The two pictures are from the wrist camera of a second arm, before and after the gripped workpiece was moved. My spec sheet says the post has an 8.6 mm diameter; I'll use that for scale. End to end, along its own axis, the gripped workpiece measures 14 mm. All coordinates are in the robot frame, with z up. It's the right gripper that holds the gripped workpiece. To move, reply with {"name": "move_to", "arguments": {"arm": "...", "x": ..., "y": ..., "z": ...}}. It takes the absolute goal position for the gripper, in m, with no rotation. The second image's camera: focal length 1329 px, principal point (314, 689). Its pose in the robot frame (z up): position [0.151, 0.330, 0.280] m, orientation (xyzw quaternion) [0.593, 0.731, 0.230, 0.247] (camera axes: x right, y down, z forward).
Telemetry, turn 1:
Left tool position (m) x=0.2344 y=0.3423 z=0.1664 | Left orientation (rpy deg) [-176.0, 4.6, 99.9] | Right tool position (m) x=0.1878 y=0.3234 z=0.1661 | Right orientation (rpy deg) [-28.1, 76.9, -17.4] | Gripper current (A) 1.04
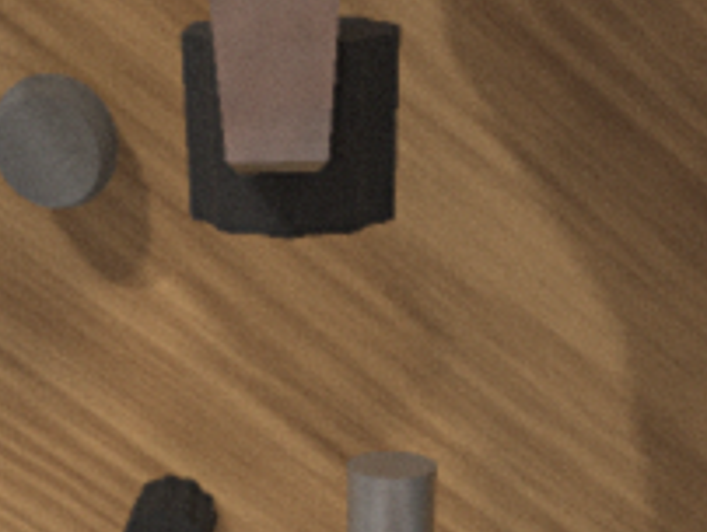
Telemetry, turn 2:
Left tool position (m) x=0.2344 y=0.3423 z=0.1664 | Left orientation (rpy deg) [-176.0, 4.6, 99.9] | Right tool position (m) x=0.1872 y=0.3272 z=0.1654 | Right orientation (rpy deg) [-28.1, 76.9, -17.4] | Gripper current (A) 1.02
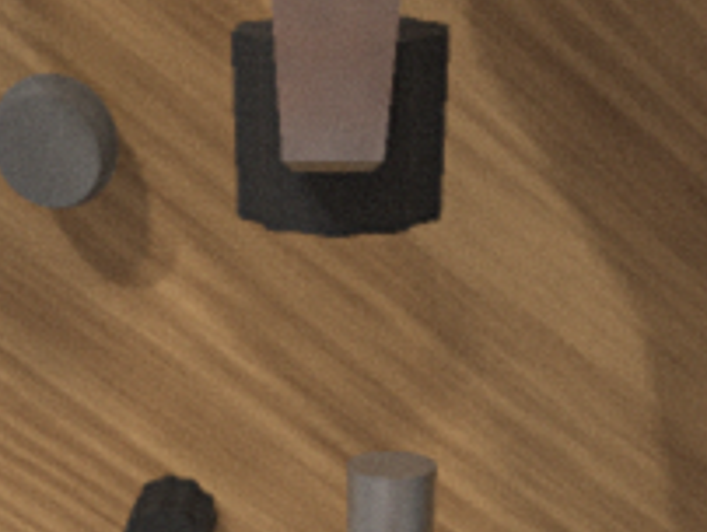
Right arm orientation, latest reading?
[-28.1, 76.9, -17.4]
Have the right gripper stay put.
{"name": "move_to", "arguments": {"arm": "right", "x": 0.1872, "y": 0.3272, "z": 0.1654}}
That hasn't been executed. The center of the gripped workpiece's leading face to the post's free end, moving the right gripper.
{"name": "move_to", "arguments": {"arm": "right", "x": 0.2085, "y": 0.3365, "z": 0.1687}}
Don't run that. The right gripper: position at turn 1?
x=0.1878 y=0.3234 z=0.1661
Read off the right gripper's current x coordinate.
0.1872
